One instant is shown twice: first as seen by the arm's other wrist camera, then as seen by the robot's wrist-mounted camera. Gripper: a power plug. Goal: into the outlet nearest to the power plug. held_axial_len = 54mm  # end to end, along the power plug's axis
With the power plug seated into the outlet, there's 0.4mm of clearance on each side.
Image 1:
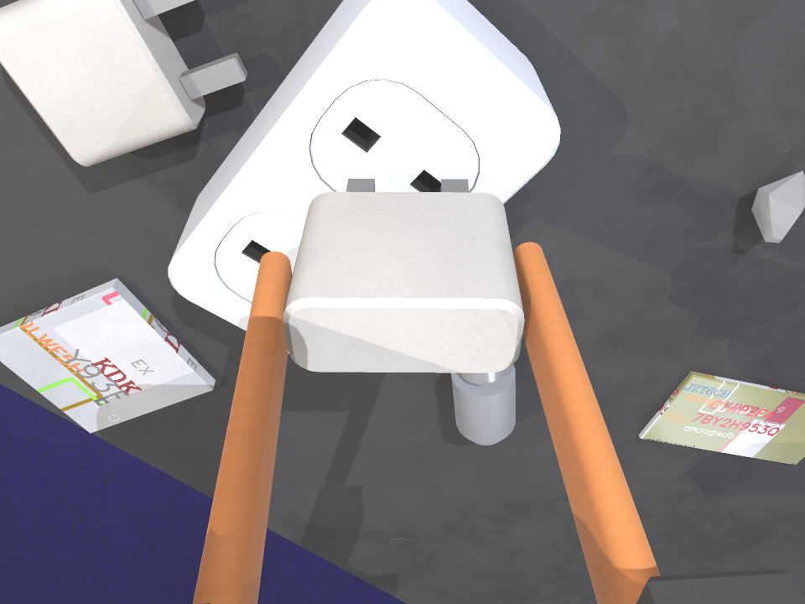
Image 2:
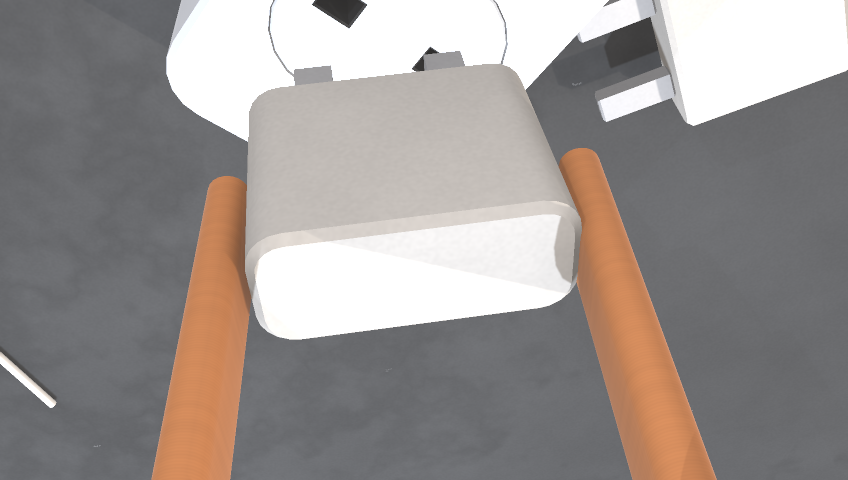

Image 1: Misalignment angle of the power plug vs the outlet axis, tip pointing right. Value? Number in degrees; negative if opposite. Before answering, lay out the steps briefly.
Tip at (407, 185)
50 mm back along its center line: (404, 327)
If it were straight, that would be at (415, 326)
The difference has a component of 11.8 px left
At about 5.53 px/mm, that's 11.8 / 5.53 = 2.1 mm
Its back end leans asin(2.1 / 50) = 2° that way, so its tip points right
Answer: 2

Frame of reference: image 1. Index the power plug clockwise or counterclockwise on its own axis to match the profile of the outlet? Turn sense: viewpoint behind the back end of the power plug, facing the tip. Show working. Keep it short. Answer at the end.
Across its tip, its midline runs from (348, 184) to (467, 185)
Matched to the outlet, that would run from (361, 149) to (451, 218)
So it's rolled about 41° counterclockwise
Answer: clockwise

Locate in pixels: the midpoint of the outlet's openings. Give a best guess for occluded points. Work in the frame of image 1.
(395, 161)

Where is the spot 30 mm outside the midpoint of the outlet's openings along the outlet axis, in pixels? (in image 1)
(397, 228)

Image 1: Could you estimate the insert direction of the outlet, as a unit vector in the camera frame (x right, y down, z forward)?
[-0.03, -0.65, 0.76]

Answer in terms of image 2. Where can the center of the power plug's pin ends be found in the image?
(378, 68)

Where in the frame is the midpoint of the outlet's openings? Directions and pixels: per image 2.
(390, 37)

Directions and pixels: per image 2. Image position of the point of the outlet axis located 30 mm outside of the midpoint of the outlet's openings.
(402, 128)

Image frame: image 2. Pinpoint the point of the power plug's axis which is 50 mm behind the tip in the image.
(414, 259)

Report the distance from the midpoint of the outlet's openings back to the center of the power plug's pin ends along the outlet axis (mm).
11.4 mm

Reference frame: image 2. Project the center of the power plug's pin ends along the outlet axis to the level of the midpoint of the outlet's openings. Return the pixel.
(374, 37)

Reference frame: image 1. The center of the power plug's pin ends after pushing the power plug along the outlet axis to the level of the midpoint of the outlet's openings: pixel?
(406, 162)
